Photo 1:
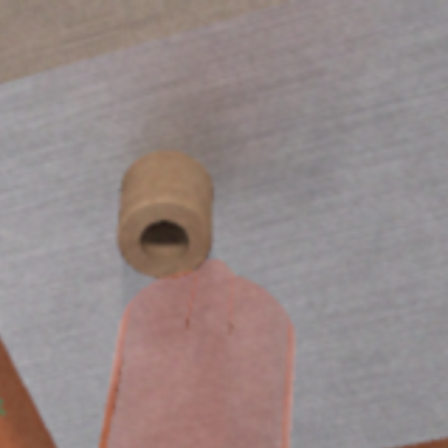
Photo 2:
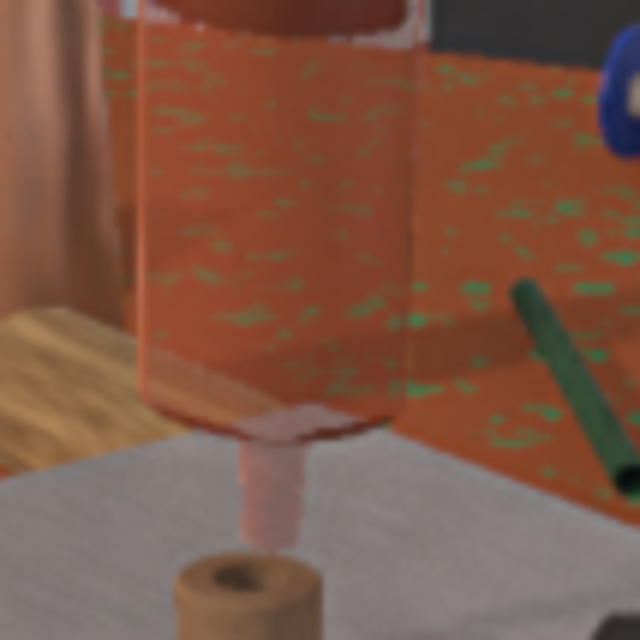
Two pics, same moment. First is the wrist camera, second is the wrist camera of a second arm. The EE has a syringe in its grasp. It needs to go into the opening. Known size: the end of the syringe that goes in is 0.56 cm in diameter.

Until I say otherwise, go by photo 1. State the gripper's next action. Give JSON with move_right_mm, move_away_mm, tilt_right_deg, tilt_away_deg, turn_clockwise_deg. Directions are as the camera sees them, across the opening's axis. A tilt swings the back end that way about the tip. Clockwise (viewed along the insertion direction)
{"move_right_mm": -6.3, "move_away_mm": -4.4, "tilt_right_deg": 4, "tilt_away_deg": 0, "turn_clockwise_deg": 0}
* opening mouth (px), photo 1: [164, 241]
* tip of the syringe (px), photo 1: [214, 274]
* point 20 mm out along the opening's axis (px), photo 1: [158, 351]
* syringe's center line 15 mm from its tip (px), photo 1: [205, 355]
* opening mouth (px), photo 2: [249, 577]
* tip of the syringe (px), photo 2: [271, 539]
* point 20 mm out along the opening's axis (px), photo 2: [246, 335]
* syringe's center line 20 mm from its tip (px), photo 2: [275, 309]
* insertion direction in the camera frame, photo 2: [-0.09, 0.90, 0.42]
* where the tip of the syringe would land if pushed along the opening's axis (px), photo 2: [271, 543]
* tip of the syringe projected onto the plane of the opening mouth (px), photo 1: [214, 272]

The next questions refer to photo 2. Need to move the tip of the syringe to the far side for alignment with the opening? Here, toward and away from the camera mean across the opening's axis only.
no
